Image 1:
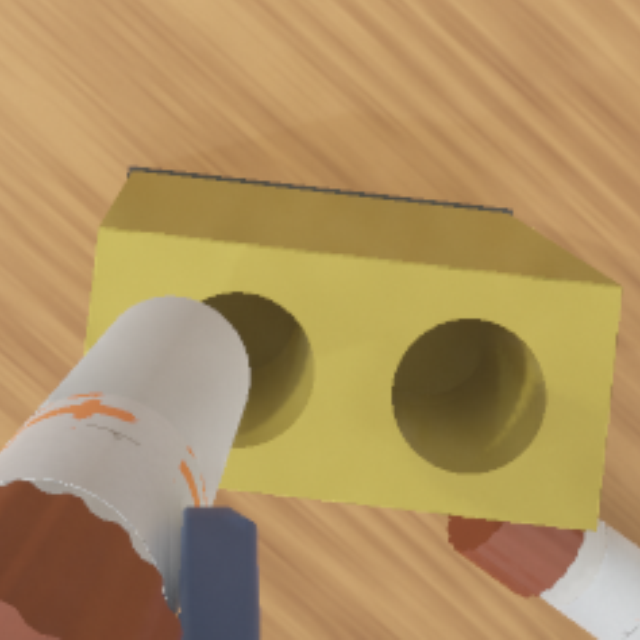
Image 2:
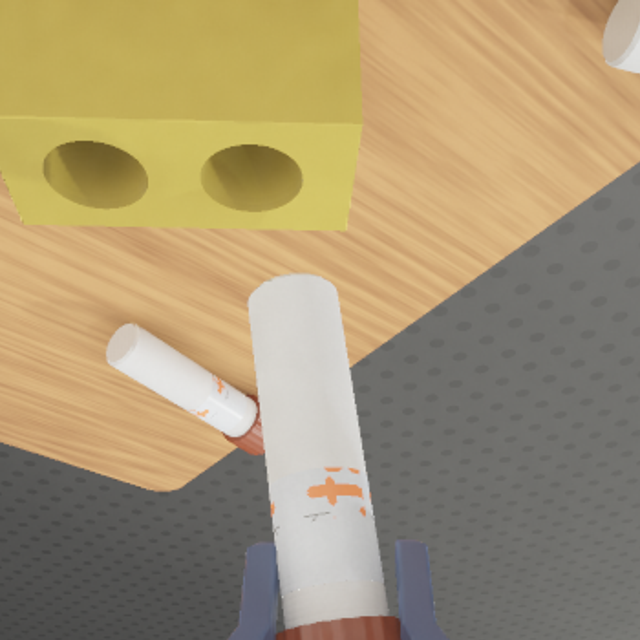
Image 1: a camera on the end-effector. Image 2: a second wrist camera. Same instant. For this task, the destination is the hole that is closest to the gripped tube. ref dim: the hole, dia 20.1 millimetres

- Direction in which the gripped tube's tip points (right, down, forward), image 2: [-0.12, -0.93, 0.36]
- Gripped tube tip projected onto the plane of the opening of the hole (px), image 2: [292, 197]
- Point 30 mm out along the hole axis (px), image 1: [241, 449]
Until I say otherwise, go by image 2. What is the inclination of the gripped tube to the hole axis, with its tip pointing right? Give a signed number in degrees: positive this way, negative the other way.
-7
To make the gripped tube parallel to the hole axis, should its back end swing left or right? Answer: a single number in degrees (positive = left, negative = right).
7
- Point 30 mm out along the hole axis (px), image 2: [248, 315]
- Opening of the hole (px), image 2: [251, 180]
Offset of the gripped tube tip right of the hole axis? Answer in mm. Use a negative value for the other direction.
8
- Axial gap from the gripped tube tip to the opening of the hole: 23 mm
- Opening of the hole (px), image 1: [237, 369]
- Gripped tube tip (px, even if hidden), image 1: [173, 371]
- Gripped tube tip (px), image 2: [292, 295]
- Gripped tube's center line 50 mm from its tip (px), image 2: [327, 550]
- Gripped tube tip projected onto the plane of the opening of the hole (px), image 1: [180, 323]
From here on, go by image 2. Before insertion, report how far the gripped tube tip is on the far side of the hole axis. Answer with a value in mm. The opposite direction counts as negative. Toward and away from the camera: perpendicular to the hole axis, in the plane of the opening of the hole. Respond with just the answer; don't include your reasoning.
5
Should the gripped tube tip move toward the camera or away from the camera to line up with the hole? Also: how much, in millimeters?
Toward, 5 mm
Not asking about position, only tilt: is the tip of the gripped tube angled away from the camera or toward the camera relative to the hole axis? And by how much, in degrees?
0°
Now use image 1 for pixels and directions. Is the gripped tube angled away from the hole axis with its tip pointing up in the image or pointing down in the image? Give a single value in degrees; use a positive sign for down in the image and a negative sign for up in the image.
0
